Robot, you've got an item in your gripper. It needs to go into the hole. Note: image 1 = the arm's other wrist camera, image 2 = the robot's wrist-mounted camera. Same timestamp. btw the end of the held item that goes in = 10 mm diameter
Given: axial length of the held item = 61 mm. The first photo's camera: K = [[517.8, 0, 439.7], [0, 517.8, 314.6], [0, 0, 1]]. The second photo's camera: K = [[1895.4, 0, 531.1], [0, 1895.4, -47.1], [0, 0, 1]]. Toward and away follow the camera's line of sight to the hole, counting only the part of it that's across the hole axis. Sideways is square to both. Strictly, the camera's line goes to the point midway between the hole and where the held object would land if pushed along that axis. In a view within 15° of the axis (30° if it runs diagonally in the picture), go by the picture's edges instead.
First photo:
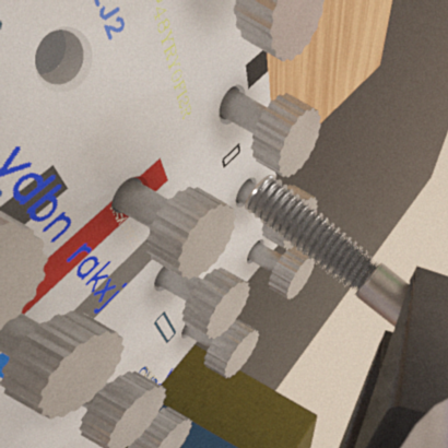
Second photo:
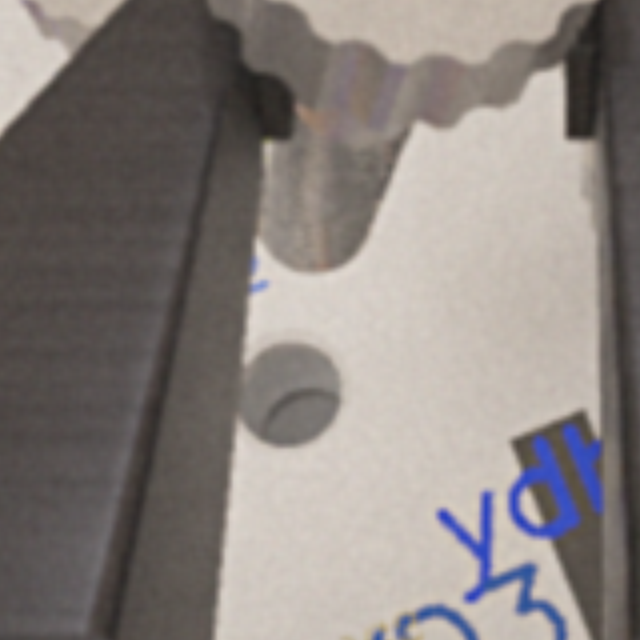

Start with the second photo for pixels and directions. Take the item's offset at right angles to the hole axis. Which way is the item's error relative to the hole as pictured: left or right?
Right

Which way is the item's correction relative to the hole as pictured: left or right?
Left

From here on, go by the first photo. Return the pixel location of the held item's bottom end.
[258, 191]

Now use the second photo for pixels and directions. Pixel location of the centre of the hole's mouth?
[287, 391]

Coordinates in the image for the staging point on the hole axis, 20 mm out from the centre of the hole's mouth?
[263, 339]

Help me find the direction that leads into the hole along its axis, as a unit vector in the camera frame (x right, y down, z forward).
[0.00, 0.45, 0.89]

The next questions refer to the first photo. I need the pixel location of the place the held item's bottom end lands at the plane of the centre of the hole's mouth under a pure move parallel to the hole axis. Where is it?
[81, 89]

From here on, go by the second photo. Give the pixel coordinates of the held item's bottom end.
[312, 220]

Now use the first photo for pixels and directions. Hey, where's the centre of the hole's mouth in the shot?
[65, 60]

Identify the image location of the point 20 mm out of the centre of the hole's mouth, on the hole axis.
[149, 109]

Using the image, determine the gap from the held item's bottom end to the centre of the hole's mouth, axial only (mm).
44.6 mm

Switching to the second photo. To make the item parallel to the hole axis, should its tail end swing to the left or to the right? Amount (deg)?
left, 11°

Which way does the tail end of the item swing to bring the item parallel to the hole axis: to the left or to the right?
left

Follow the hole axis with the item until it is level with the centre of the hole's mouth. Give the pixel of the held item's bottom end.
[356, 359]

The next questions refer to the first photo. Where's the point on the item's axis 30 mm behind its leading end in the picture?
[367, 278]
